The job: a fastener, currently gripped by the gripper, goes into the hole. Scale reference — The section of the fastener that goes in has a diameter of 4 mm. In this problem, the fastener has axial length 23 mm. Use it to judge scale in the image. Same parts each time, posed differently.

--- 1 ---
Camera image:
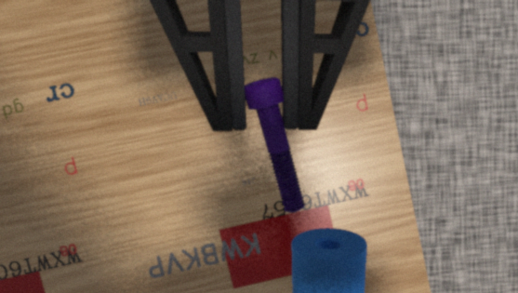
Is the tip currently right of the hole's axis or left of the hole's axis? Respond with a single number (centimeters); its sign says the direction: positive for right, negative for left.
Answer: -0.67
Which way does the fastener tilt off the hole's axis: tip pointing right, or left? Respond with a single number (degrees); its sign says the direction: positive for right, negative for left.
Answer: 13
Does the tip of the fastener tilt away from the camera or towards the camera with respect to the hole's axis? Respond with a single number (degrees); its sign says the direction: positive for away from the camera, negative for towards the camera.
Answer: 4
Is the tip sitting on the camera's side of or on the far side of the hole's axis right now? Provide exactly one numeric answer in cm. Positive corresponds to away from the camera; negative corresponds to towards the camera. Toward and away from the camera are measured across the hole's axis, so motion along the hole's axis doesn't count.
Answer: -0.48

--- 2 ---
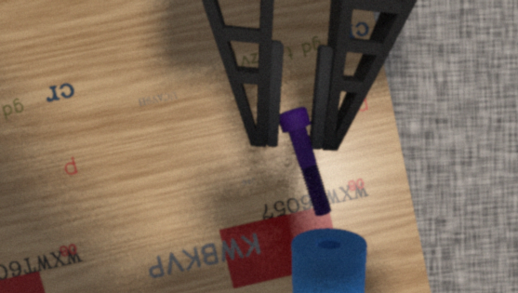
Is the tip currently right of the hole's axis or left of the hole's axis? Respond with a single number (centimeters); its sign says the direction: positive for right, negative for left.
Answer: -0.14
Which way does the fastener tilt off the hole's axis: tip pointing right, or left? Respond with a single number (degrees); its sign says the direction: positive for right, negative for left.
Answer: 17
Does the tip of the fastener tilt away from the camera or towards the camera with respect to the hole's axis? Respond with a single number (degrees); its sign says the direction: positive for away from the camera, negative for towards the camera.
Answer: -1
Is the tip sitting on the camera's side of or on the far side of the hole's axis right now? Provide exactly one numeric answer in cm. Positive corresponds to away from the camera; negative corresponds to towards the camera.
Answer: 0.93

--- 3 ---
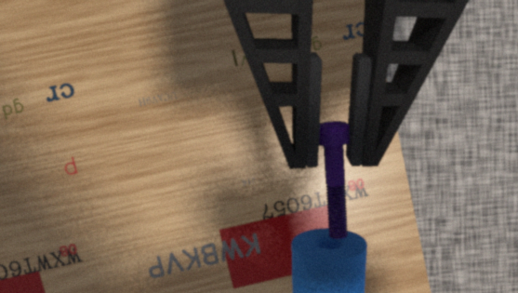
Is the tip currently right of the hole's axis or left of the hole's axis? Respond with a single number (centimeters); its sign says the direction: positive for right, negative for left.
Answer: 0.18
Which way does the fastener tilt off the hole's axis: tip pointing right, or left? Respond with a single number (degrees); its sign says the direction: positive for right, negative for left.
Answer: 4
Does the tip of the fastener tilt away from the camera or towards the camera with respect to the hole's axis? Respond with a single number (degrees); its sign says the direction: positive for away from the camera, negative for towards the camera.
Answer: 1
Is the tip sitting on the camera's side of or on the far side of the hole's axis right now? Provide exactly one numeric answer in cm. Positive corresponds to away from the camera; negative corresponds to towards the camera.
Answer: 0.19

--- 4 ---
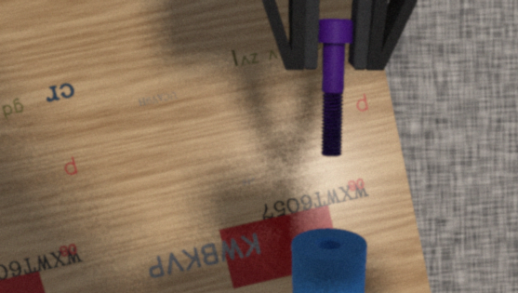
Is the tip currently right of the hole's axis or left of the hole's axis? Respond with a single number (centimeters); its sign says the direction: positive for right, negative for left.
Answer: 0.00
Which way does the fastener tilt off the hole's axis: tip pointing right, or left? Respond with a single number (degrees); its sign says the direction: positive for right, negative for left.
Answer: 0
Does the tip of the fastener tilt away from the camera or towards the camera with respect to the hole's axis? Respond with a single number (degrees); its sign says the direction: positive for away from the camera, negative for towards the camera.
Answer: 0
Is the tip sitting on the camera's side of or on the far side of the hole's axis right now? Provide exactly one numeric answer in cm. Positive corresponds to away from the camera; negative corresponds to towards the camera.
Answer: 0.00

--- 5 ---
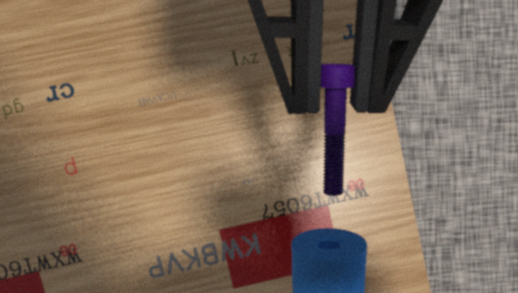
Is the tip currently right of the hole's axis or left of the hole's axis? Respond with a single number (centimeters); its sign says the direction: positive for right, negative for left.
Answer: 0.05
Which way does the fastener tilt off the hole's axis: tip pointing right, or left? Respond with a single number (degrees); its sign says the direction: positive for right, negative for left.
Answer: 0
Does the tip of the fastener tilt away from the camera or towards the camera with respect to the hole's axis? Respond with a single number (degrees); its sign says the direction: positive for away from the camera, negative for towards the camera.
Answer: 0
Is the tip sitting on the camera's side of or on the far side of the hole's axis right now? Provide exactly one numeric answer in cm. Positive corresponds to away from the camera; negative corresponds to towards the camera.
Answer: -0.18

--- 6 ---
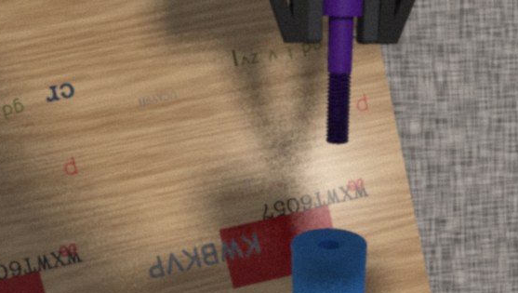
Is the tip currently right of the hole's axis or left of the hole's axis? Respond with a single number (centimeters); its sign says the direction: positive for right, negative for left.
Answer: 0.10
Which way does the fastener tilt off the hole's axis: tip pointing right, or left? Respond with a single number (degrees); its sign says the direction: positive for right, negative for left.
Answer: 0
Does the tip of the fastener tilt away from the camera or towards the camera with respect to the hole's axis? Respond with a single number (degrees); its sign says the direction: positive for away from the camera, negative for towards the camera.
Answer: 3
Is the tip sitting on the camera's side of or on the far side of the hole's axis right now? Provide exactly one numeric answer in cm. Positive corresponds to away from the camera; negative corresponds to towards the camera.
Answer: -0.63

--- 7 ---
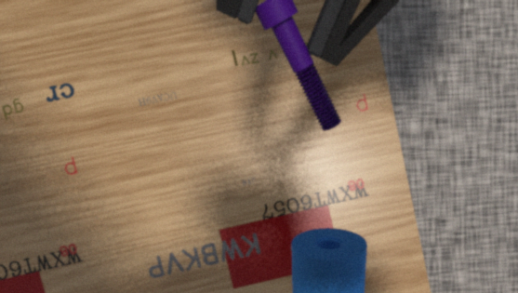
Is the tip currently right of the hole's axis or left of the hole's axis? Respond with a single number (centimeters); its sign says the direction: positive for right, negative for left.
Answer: 0.00
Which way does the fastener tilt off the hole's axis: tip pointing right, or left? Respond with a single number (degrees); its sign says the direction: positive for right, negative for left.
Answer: 27
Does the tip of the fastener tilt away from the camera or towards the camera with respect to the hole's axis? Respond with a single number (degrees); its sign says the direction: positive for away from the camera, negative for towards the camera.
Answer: 8
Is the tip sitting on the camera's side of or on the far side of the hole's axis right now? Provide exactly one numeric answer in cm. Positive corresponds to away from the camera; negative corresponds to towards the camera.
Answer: -0.02
